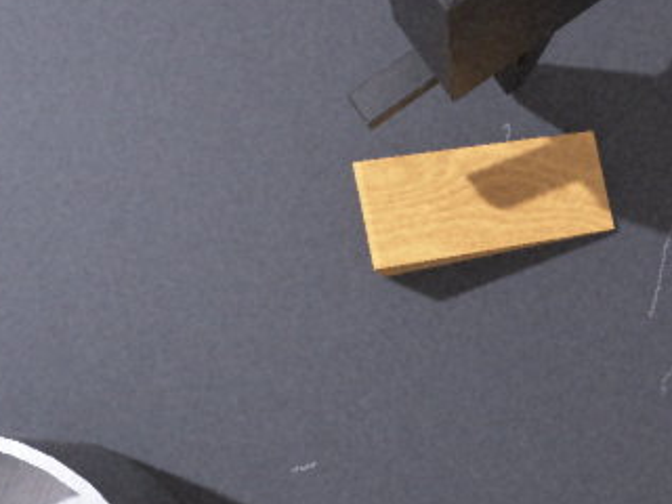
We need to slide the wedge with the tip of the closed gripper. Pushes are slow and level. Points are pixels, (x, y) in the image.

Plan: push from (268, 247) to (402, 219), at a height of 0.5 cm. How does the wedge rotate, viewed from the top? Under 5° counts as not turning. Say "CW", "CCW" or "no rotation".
no rotation
